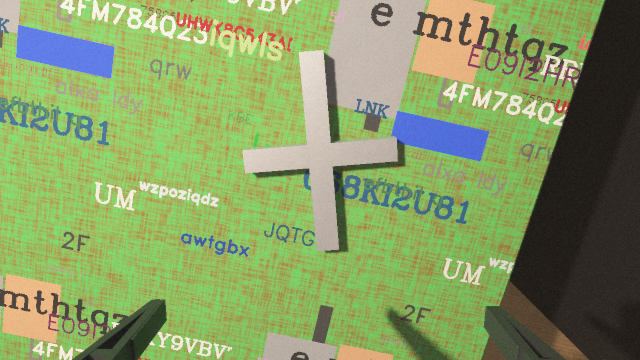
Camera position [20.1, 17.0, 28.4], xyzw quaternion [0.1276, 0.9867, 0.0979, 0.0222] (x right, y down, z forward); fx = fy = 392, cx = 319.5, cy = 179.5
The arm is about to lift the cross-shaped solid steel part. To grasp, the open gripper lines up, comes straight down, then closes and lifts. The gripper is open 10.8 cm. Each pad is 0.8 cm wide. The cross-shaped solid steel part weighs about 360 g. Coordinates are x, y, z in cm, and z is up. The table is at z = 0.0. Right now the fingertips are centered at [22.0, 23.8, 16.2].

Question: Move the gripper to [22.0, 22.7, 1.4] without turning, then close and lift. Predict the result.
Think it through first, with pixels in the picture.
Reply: Open fingertips: [246, 185] and [400, 188]
Their height above the table: 1.4 cm
Way in: clear.
Between the pads: nothing. They close 0.2 cm short of it.
Answer: The fingers miss it, and close on air.

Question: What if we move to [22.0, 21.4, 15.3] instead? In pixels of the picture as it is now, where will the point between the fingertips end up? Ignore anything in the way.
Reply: [306, 237]

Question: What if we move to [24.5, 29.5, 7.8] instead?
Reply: [309, 331]

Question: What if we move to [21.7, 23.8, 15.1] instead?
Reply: [332, 295]

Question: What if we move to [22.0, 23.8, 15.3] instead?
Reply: [324, 299]
